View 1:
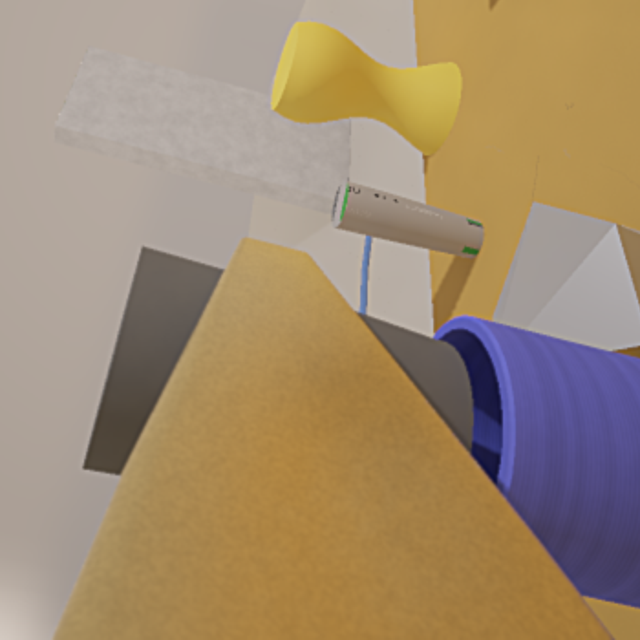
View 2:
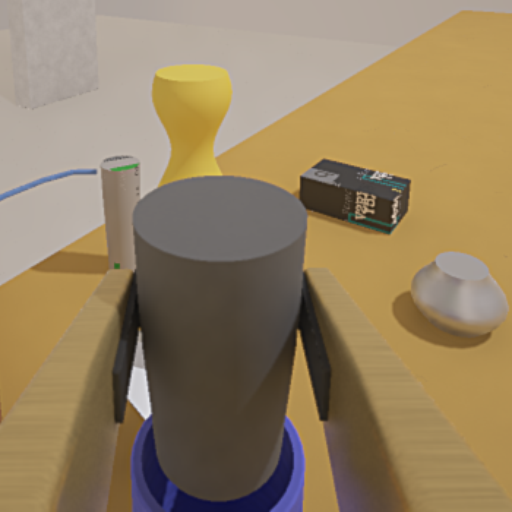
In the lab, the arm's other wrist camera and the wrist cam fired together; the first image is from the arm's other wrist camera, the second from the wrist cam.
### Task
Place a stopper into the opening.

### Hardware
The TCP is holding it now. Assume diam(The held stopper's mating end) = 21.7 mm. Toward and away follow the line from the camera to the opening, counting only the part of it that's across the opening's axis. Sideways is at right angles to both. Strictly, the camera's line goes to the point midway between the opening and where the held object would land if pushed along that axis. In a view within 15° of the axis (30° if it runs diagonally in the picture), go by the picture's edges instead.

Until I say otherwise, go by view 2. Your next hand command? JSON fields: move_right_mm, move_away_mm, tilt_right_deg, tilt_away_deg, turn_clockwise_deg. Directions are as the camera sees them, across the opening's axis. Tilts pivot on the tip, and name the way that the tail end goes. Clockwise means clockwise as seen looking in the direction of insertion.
{"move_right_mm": -0.1, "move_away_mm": 0.0, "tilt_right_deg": 0, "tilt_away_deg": 0, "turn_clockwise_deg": 0}
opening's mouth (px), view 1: (449,430)
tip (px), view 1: (432,426)
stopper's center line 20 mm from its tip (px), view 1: (264,386)
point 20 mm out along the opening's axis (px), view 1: (281,390)
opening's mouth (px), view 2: (217,450)
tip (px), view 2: (218,439)
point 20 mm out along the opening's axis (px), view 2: (218,335)
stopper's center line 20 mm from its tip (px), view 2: (219,322)
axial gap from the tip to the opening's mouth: 2.1 mm
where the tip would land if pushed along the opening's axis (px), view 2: (218,450)
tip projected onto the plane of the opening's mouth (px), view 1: (449,430)
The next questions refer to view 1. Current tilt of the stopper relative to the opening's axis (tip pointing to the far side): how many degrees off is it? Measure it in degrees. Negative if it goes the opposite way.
0
